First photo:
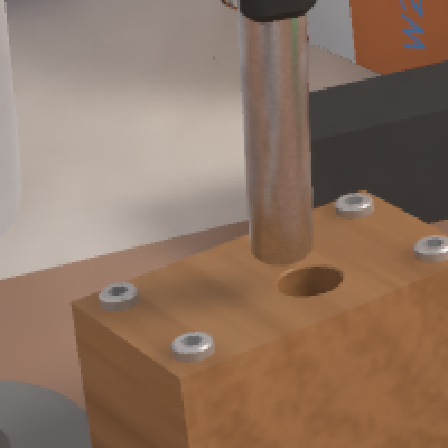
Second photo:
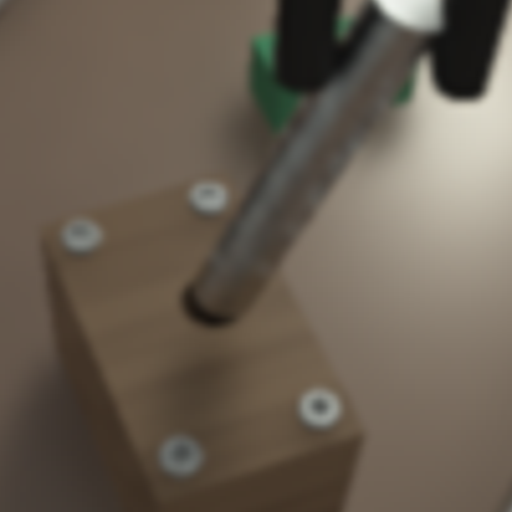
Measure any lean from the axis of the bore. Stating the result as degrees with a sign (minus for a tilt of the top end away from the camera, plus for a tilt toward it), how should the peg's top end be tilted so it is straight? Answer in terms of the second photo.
+2°

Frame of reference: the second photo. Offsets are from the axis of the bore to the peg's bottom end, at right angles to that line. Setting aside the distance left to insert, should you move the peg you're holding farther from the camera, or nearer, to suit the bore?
Farther

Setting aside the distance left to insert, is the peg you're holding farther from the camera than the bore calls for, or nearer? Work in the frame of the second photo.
Nearer

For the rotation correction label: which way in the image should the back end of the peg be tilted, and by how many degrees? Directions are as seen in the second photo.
Left, 18°

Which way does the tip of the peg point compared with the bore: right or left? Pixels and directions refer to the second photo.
Left

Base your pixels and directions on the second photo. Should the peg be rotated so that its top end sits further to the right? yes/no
no

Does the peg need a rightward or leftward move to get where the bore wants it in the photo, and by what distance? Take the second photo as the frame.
Leftward, 1.5 mm

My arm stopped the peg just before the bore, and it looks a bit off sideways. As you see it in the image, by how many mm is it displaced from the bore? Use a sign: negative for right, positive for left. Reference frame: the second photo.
-1.5 mm

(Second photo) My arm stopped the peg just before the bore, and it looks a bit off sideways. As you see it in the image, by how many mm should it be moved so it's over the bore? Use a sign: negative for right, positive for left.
+1.5 mm
